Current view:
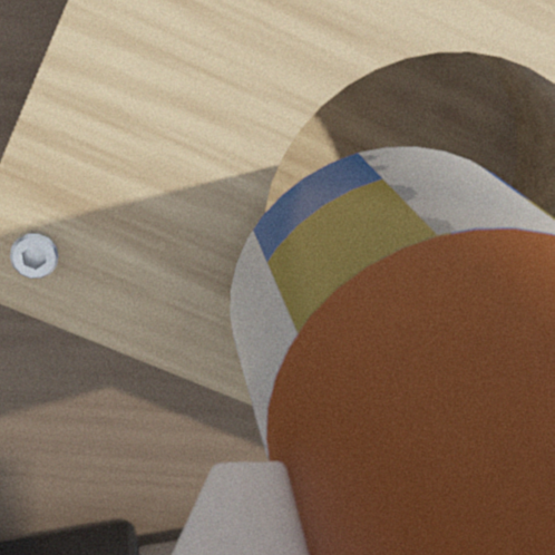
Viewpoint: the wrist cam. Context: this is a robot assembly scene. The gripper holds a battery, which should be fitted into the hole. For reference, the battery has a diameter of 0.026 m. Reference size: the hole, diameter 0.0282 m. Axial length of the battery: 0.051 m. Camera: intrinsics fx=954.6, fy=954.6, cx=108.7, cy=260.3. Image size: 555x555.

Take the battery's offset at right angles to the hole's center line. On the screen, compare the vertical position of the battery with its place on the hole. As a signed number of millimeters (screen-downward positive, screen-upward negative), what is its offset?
+6.0 mm
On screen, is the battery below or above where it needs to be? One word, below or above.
below
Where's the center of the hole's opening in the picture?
[434, 223]
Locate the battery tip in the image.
[385, 298]
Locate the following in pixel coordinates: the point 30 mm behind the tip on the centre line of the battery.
[536, 517]
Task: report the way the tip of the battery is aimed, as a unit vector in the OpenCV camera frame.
[0.00, -0.36, 0.93]
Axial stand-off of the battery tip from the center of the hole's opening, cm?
0.16 cm
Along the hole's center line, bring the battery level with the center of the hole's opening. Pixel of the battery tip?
[380, 290]
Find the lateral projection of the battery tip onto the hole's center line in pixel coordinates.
[440, 230]
